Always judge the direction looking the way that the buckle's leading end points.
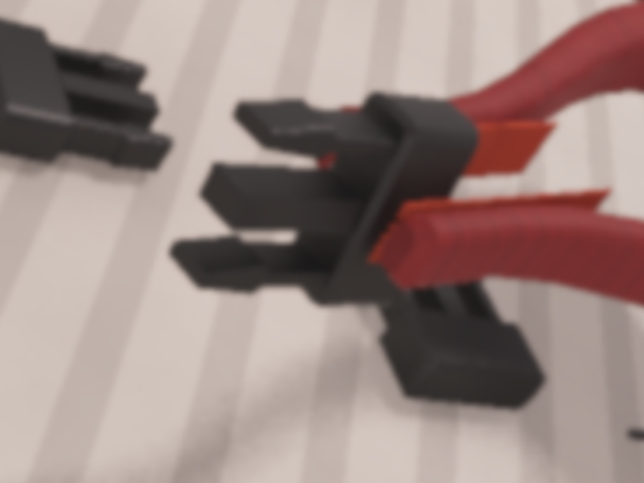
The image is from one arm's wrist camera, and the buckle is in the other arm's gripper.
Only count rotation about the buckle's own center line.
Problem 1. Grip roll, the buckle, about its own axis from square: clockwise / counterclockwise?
clockwise
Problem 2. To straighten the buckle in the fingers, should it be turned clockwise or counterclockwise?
counterclockwise
